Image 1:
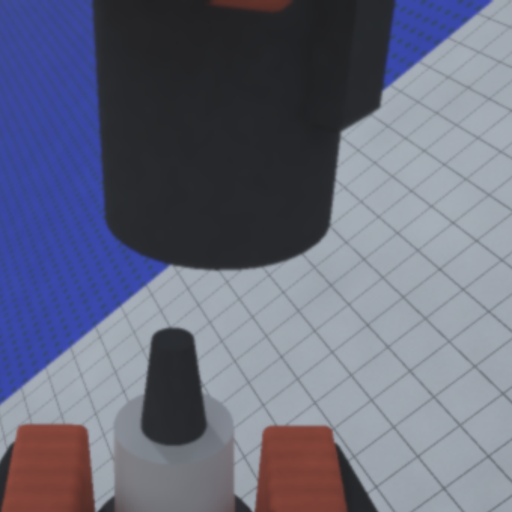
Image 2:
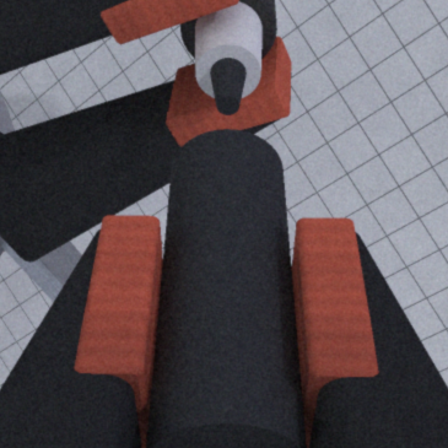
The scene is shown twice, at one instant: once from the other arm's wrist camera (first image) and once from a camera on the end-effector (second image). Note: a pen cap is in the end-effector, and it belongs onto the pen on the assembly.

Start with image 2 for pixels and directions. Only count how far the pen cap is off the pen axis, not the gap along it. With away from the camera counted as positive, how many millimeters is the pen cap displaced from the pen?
3.7 mm
